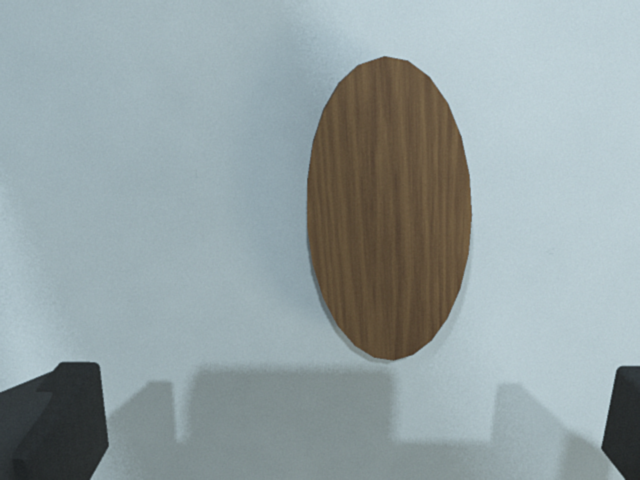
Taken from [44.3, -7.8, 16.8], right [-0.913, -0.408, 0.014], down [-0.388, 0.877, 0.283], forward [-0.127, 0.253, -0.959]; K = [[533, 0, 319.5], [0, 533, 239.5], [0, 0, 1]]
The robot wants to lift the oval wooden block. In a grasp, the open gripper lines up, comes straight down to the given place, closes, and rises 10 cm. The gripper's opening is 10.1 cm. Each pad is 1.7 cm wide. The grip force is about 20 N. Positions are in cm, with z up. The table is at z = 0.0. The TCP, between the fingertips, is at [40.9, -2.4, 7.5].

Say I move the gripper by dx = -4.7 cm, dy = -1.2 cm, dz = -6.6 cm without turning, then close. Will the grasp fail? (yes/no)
yes
